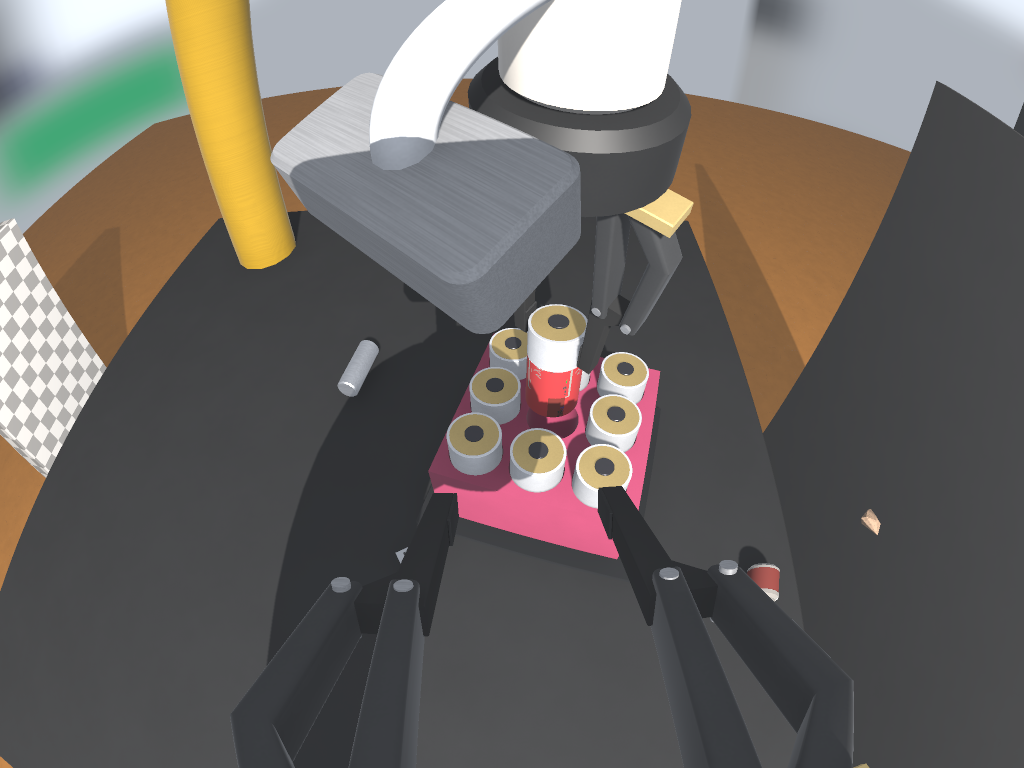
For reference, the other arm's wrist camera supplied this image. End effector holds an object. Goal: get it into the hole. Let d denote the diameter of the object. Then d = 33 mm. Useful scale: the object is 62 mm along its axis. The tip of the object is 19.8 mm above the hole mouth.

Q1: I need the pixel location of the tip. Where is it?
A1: [551, 397]
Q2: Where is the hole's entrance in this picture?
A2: [552, 417]
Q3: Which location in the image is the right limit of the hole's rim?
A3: [578, 420]
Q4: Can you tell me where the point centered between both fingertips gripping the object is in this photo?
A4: [555, 343]
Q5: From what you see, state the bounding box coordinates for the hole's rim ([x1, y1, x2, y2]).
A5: [526, 397, 578, 439]
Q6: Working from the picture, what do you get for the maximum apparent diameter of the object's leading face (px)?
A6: 52 px
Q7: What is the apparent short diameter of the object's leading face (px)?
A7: 39 px
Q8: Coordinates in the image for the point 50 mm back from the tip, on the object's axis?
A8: [557, 337]
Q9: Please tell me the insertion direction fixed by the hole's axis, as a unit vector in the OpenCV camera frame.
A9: [-0.01, 0.65, 0.76]
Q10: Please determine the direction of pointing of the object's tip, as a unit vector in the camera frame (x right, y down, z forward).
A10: [-0.01, 0.68, 0.73]
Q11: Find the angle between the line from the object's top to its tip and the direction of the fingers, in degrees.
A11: 16°
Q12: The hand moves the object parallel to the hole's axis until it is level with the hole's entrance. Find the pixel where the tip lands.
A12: [549, 416]
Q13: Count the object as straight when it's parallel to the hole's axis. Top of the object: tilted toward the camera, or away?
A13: Away
